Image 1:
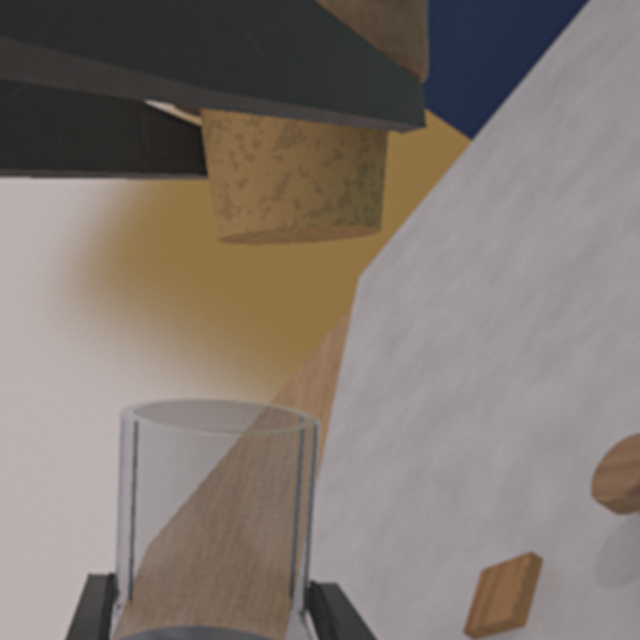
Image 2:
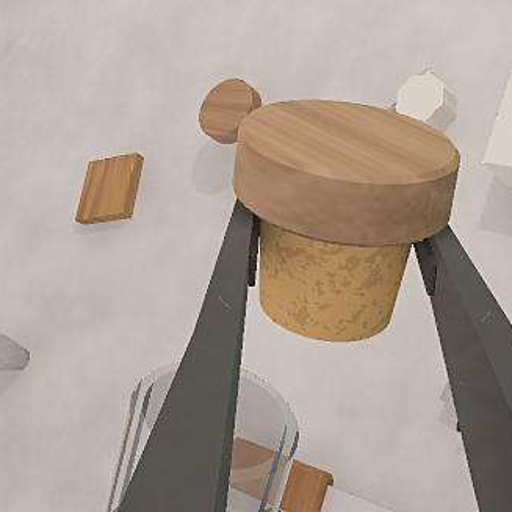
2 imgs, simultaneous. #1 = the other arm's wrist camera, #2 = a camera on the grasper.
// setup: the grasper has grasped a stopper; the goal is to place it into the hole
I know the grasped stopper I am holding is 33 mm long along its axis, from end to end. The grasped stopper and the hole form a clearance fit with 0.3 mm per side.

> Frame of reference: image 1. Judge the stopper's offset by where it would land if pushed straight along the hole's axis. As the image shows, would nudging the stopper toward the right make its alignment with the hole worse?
Yes

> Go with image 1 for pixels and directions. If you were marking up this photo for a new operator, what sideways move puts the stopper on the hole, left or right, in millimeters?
Left, 11 mm

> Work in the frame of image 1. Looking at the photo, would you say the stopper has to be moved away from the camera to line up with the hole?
Yes

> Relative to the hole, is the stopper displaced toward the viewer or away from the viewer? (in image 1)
Toward the viewer
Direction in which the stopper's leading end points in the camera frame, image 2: [-0.12, 0.96, 0.24]
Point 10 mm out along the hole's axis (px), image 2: (227,370)
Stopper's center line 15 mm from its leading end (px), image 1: (295,135)

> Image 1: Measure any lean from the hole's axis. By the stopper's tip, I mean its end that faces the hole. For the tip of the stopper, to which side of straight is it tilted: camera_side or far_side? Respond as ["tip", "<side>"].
["tip", "camera_side"]

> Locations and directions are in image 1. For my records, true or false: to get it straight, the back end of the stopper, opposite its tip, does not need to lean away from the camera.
True
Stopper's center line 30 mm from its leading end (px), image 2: (347,150)
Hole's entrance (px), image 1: (219,414)
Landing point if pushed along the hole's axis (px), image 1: (286,427)
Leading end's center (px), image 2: (325,304)
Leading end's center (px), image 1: (298,236)
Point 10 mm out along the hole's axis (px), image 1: (222,354)
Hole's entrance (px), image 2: (215,414)
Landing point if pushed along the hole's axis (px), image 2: (286,436)

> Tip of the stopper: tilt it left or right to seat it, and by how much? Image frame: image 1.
Left by 5°

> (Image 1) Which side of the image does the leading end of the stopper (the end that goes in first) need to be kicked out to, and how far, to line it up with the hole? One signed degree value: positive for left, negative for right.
5°
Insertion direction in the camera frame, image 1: [-0.04, 0.98, 0.18]

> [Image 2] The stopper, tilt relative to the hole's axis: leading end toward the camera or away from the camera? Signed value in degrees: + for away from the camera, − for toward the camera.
-1
